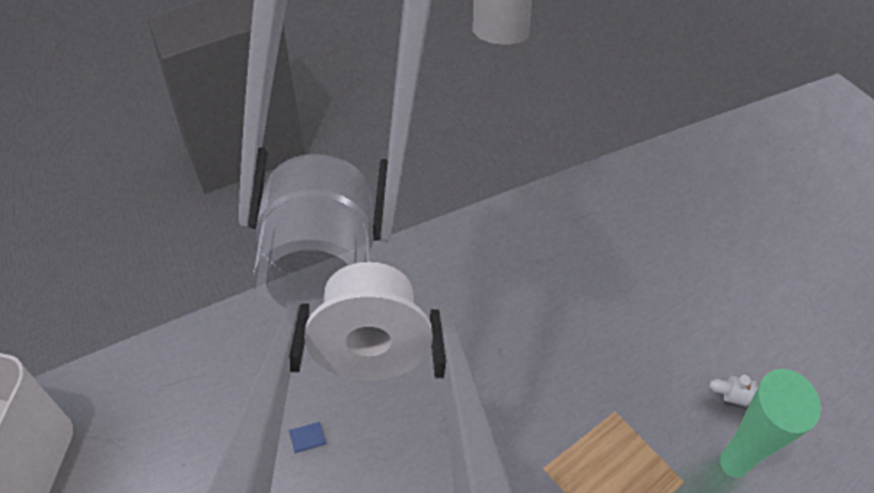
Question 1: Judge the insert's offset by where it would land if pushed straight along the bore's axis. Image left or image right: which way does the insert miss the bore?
Image right
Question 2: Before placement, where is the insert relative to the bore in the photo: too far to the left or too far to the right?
It's too far to the right.
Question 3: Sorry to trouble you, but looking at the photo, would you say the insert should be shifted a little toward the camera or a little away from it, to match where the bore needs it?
toward
